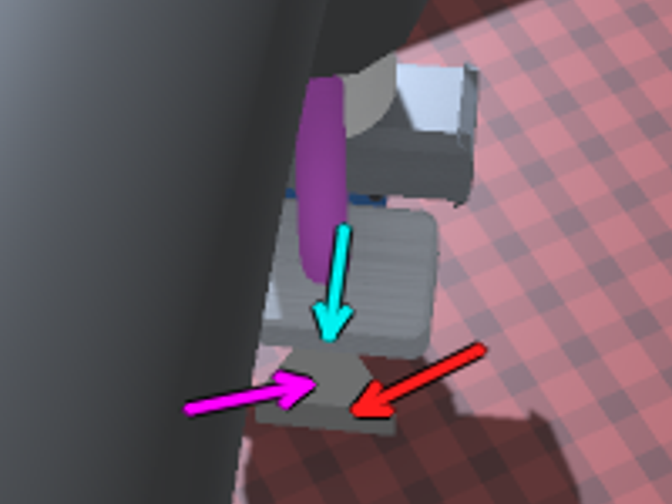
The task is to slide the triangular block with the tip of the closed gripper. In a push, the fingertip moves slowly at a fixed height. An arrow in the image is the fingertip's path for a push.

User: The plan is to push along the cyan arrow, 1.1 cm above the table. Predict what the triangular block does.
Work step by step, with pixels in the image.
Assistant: The push goes from (344, 228) to (329, 335).
In the image, it goes mostly down.
The center of mass is at (325, 384). Projected to the push's height, it's at (325, 379).
The push's line passes through the center of mass.
Pushing down, through the center of mass, slides it with almost no turn.
Answer: It slides along with almost no turn.
